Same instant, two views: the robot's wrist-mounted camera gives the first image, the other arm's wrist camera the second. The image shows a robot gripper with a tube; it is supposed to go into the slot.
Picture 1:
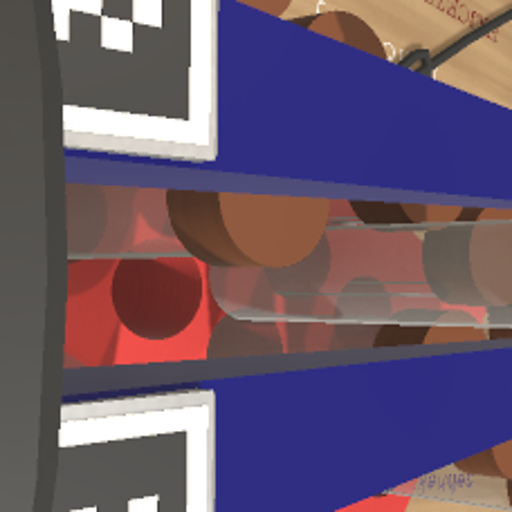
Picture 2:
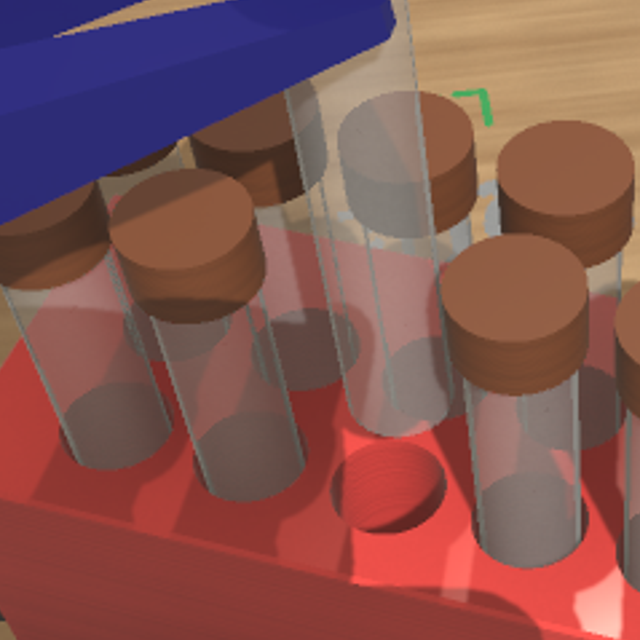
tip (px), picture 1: x=243, y=274
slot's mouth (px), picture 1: x=159, y=289
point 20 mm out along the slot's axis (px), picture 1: x=237, y=289
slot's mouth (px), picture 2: x=388, y=486
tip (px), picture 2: x=401, y=399
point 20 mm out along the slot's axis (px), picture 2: x=373, y=402
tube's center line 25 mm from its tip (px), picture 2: x=382, y=279
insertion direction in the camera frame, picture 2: [-0.01, 0.60, 0.80]
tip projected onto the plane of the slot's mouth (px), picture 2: x=412, y=467
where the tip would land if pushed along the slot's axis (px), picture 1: x=181, y=275
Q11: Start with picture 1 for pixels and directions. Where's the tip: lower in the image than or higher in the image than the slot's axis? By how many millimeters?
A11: 2.5 mm higher
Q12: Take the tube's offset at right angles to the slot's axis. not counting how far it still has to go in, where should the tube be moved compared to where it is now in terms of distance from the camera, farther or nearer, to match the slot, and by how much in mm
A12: nearer, 4.3 mm
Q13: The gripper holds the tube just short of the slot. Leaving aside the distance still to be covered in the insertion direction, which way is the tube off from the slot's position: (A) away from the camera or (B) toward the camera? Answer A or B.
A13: A
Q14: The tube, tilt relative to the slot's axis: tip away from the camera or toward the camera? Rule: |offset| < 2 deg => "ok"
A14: ok
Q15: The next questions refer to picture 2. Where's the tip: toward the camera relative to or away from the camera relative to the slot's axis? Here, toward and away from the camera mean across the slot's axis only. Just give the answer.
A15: away
